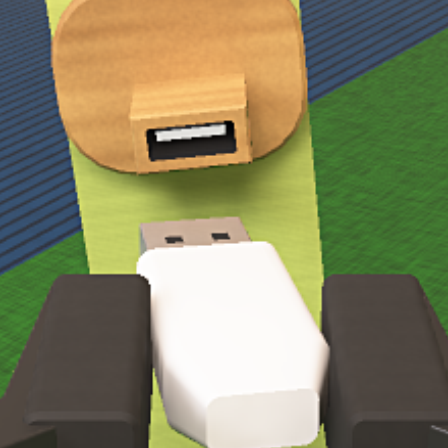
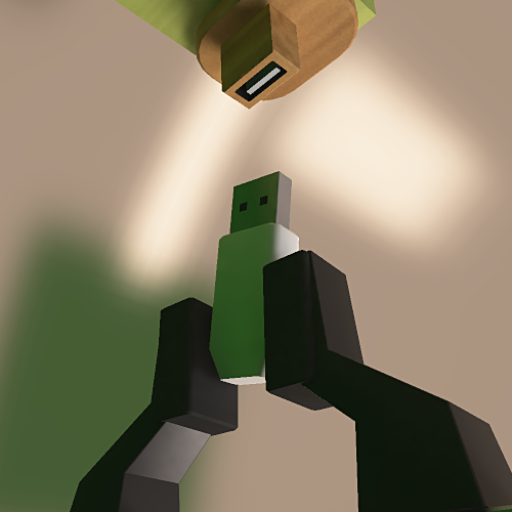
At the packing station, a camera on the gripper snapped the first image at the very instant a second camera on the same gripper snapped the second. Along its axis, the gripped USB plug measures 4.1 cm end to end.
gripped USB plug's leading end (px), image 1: (189, 236)
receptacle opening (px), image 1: (191, 141)
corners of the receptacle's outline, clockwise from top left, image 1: (145, 129), (233, 120), (237, 152), (149, 161)
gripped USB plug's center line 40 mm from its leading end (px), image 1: (260, 415)
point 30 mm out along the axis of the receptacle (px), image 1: (187, 234)
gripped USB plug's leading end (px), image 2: (262, 182)
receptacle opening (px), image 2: (260, 82)
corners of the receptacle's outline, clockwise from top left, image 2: (233, 92), (272, 60), (287, 71), (249, 102)
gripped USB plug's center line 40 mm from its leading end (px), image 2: (248, 375)
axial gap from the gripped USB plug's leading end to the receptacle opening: 28.1 mm
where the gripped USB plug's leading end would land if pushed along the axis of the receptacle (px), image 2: (256, 79)
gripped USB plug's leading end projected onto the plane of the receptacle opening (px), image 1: (193, 148)
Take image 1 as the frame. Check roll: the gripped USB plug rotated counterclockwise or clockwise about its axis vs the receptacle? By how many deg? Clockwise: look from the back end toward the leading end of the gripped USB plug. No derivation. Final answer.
clockwise, 6°
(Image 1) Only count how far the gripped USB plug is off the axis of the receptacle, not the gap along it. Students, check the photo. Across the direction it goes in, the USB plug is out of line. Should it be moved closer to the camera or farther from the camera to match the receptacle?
Closer
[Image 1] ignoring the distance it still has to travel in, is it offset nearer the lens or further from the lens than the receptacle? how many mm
further from the lens, 1.2 mm
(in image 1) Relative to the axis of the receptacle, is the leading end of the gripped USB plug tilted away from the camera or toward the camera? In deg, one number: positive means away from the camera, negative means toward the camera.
3
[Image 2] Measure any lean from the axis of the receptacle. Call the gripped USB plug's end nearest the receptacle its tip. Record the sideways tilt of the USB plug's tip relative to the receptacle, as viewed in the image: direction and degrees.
Right, 7°
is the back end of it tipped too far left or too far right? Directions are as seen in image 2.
left
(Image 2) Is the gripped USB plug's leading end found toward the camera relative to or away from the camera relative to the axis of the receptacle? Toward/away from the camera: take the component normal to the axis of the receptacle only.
toward
